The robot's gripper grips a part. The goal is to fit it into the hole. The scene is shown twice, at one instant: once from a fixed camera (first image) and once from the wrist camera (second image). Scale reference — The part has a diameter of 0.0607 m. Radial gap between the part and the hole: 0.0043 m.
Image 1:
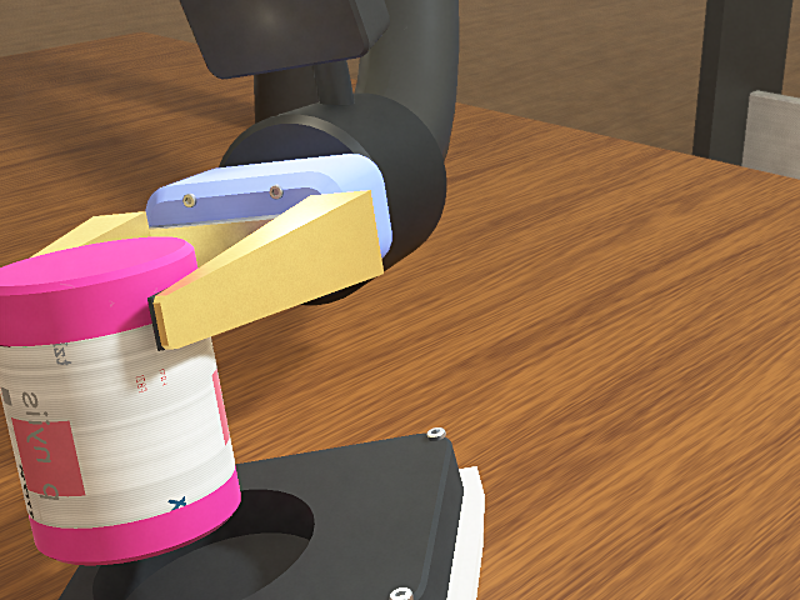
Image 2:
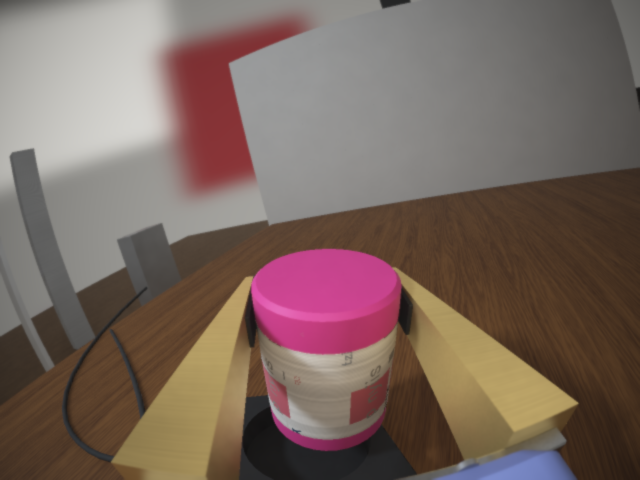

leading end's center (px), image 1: [140, 522]
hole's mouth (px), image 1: [203, 551]
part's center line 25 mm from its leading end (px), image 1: [123, 443]
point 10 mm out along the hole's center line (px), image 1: [193, 523]
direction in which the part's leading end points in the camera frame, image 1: [0.15, 0.96, 0.22]
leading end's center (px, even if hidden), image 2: [328, 406]
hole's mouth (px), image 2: [306, 436]
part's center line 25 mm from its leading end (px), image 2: [328, 374]
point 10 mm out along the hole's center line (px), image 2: [306, 424]
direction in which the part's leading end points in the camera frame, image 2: [0.02, 0.94, 0.33]
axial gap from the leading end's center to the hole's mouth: 15.8 mm
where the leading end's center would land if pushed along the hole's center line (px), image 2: [328, 427]
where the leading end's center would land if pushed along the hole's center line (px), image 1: [157, 566]
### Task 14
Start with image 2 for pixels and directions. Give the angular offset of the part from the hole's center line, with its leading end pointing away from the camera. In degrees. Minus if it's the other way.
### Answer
10
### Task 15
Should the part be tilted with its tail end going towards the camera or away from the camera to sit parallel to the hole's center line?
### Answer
away
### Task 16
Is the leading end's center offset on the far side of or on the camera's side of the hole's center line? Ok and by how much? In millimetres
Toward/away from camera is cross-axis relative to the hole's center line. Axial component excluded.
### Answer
8.2 mm to the far side
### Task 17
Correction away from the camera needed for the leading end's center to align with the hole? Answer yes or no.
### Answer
no
